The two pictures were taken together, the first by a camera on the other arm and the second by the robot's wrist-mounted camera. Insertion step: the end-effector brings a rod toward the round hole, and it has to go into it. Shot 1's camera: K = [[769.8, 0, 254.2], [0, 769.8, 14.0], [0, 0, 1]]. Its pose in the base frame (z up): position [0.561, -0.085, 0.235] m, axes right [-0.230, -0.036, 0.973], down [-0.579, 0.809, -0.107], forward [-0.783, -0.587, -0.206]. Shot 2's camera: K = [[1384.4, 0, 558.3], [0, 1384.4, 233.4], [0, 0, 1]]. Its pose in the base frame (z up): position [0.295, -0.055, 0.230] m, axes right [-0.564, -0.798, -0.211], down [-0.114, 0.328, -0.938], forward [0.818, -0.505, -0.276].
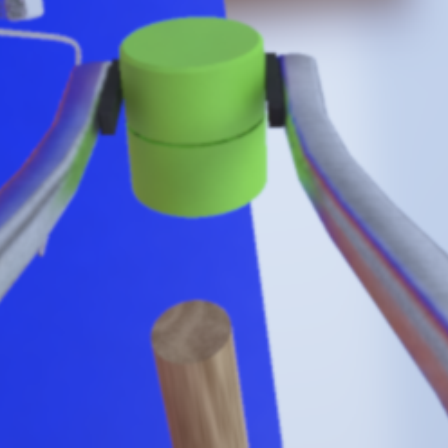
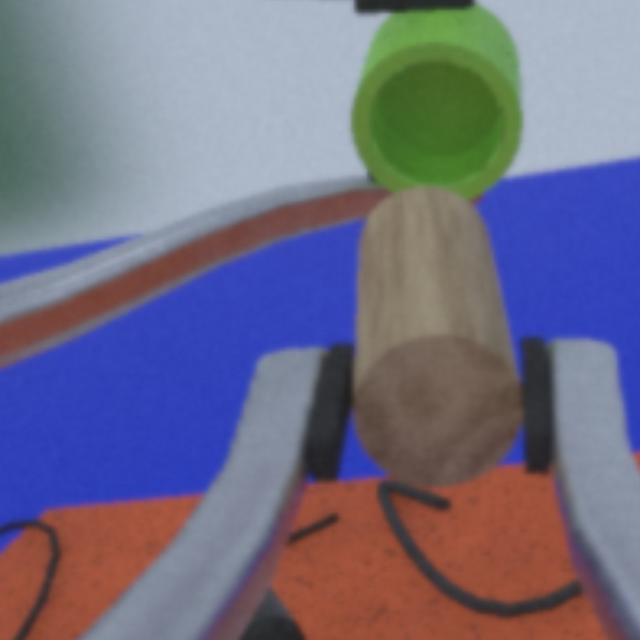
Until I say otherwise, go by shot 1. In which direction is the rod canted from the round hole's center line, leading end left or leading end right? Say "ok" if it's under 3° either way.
Left
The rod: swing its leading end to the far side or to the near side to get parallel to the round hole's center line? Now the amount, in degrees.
4° to the far side
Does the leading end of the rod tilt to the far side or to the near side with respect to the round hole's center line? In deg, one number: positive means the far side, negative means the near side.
-4
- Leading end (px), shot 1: (191, 330)
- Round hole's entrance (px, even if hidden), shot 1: (200, 177)
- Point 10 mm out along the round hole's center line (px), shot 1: (203, 230)
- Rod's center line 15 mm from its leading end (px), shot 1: (201, 391)
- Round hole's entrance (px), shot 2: (436, 125)
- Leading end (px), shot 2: (424, 248)
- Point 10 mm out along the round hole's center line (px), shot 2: (433, 153)
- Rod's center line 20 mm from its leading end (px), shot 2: (431, 323)
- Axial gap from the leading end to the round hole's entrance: 30.5 mm
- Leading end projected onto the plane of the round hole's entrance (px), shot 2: (436, 149)
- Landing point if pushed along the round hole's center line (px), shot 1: (180, 179)
